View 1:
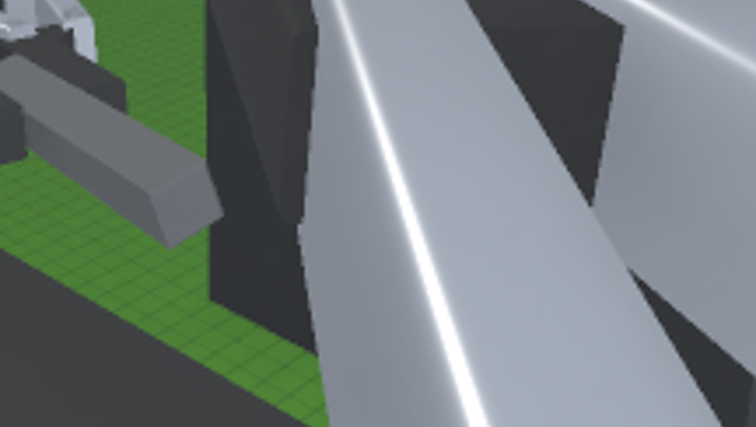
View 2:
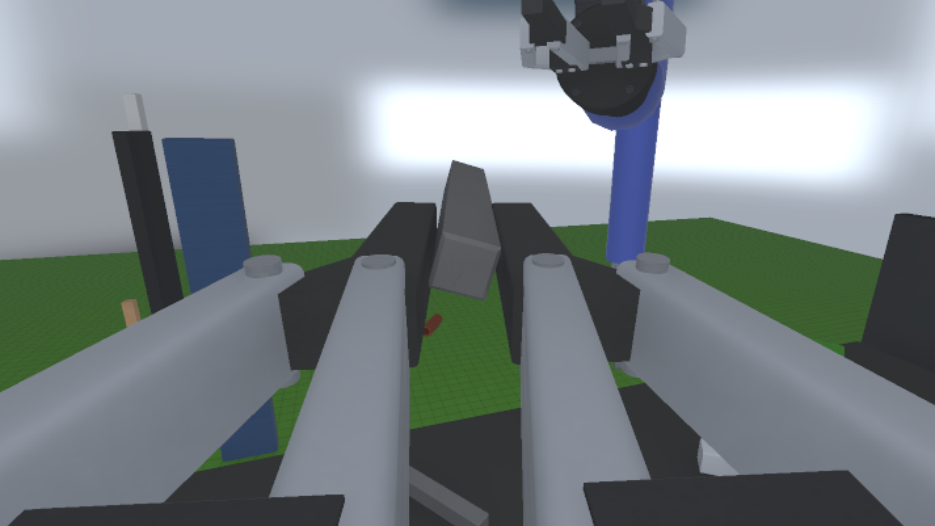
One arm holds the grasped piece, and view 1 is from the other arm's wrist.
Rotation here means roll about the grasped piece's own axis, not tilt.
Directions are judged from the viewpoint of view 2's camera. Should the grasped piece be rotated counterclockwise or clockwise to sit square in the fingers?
Counterclockwise
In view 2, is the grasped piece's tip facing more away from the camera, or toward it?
Away
